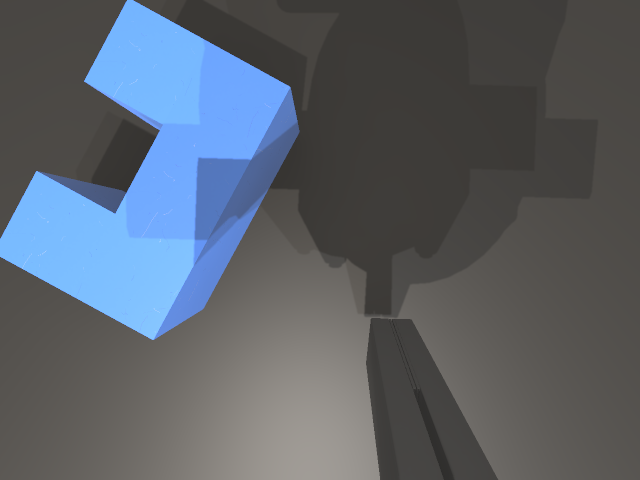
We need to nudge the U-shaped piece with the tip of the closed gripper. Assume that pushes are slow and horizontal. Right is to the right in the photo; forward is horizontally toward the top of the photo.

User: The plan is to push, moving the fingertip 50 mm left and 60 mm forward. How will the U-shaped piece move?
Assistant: It slides, and turns counterclockwise by about 25° (seen from above).
